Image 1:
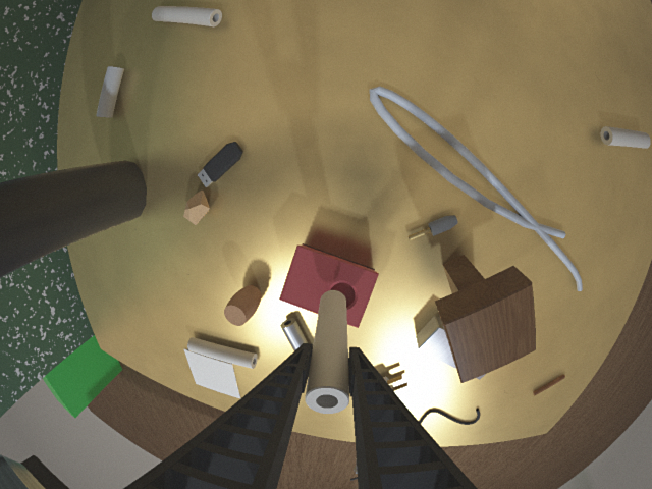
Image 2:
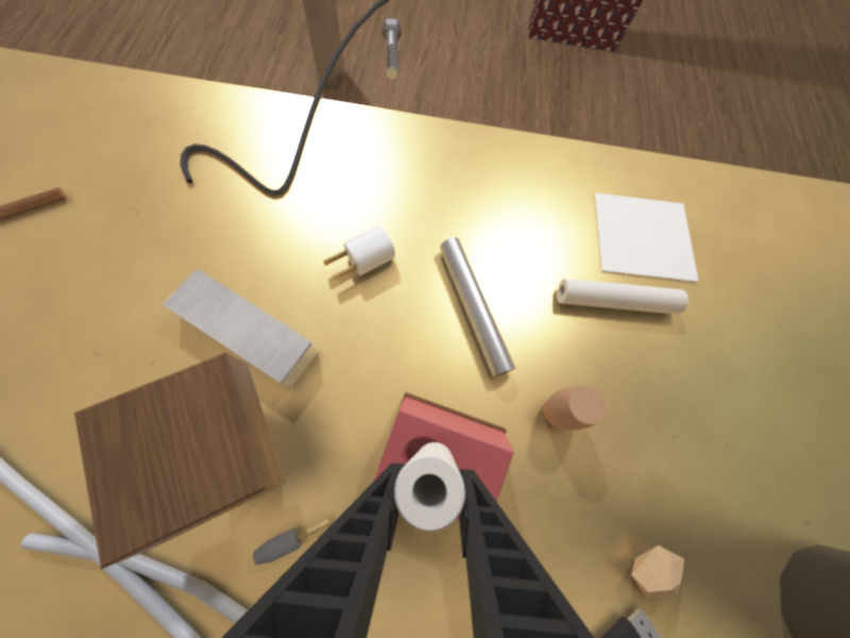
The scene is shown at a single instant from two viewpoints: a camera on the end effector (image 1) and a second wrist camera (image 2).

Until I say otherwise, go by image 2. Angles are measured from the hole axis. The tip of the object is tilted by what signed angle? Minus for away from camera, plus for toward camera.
-16°
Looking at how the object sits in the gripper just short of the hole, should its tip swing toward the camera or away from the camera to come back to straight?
Its tip should swing 16° toward the camera.
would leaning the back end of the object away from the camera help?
yes
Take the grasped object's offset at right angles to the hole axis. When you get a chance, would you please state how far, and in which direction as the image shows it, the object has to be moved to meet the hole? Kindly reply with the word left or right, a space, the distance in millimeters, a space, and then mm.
left 6 mm
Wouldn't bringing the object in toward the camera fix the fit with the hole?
No
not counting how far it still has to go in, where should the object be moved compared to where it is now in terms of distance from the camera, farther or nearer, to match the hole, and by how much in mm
farther, 3 mm
